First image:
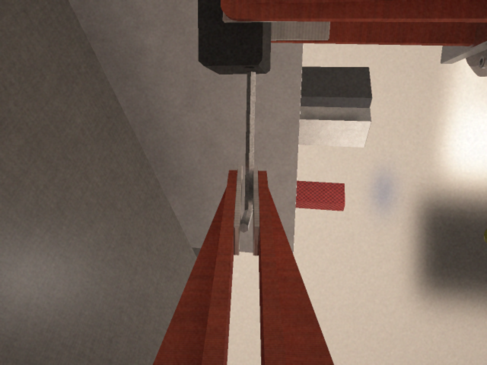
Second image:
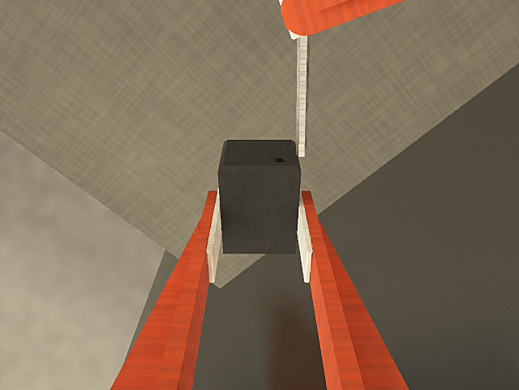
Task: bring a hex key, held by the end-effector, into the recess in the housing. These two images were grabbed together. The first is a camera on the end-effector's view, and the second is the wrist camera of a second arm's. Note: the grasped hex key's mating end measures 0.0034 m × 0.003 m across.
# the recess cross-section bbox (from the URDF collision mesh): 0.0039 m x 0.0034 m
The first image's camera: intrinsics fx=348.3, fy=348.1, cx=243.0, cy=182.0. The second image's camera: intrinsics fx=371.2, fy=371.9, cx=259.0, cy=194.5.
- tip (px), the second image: (301, 155)
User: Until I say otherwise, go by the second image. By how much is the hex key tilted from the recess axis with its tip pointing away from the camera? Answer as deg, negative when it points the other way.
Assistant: -1
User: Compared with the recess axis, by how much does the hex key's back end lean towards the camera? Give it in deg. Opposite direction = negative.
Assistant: -1
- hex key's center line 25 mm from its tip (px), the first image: (250, 142)
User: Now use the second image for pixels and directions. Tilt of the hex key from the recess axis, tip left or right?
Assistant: right
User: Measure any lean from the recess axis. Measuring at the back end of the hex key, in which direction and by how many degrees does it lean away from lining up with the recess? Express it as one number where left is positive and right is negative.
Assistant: +2°
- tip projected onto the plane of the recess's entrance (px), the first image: (251, 64)
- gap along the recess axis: 2.5 mm
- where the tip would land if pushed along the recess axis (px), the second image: (301, 162)
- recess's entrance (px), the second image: (279, 159)
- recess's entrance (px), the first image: (249, 67)
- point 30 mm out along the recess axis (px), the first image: (248, 148)
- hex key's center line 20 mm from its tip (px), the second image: (302, 91)
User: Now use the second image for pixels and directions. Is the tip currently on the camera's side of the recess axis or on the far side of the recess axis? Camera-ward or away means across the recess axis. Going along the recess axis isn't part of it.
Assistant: camera's side
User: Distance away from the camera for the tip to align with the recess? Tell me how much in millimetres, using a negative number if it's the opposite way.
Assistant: 1.4
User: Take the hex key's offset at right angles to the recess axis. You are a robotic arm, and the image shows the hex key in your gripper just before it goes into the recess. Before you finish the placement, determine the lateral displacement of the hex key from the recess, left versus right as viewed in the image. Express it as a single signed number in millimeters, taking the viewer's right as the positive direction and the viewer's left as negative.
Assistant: +6.8 mm
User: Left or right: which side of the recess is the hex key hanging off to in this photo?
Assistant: right
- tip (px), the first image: (251, 71)
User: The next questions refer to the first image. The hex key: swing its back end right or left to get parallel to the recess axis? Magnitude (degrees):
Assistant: 0°
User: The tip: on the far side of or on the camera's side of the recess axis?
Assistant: camera's side
